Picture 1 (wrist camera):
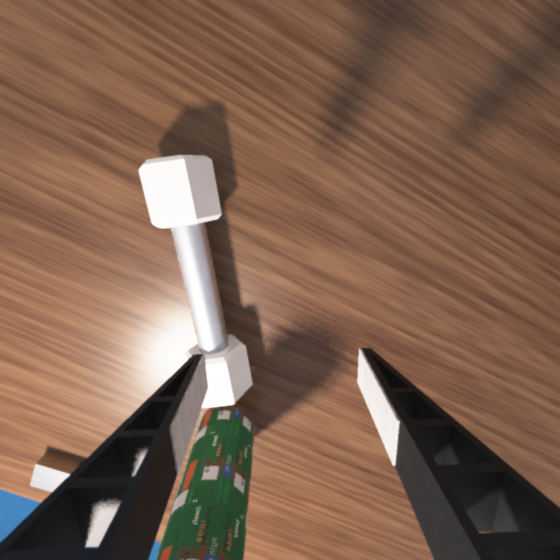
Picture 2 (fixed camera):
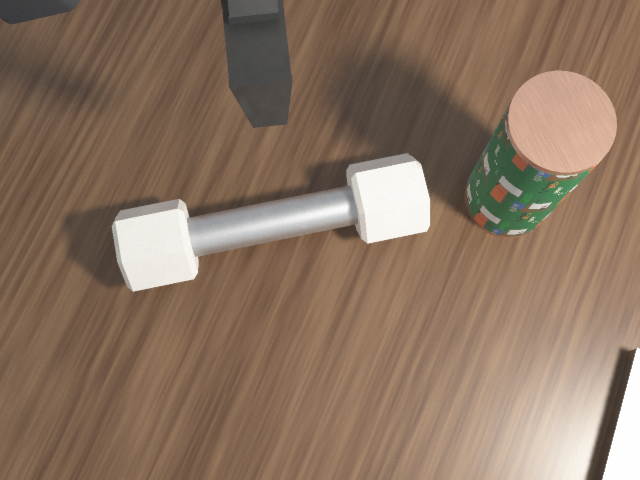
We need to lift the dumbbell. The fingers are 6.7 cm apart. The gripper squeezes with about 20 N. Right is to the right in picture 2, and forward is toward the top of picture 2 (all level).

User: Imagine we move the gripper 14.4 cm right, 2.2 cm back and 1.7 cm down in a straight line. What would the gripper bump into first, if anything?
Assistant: The can
